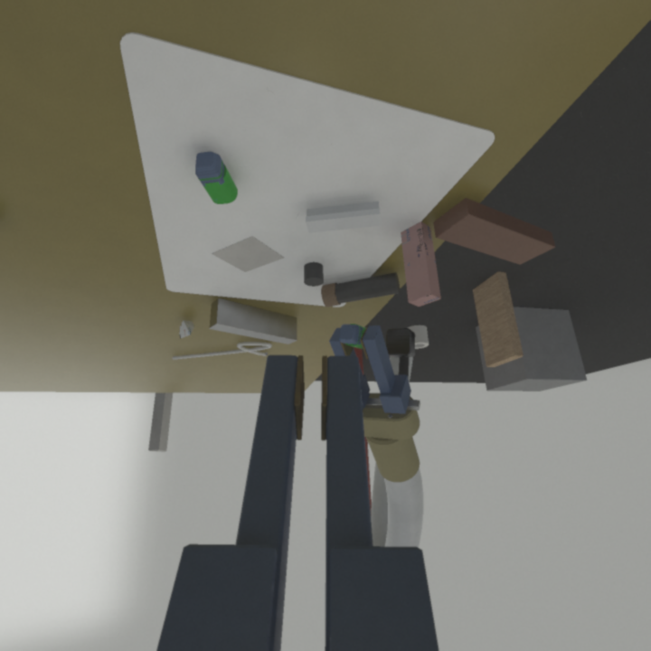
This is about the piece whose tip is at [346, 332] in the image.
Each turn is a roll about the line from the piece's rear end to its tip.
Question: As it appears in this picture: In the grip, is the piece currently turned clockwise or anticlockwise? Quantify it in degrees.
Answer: Clockwise, 6°

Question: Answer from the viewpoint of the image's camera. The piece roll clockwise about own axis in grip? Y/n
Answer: Yes
